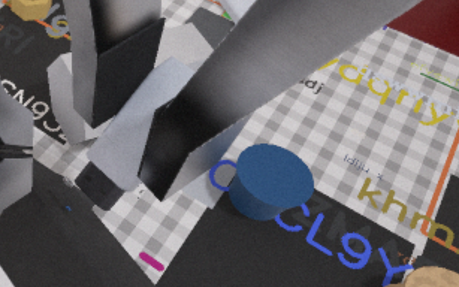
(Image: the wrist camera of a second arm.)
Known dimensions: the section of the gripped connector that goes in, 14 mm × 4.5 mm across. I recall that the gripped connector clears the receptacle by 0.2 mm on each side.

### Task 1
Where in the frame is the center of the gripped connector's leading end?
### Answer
(89, 195)
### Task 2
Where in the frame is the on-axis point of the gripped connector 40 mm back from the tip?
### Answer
(176, 90)
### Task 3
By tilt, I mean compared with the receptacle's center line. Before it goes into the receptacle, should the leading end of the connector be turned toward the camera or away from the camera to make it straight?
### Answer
toward
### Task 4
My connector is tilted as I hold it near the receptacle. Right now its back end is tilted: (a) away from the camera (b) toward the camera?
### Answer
b
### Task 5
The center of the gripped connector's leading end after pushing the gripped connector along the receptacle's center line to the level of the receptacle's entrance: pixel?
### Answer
(69, 214)
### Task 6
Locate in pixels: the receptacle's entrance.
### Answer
(61, 207)
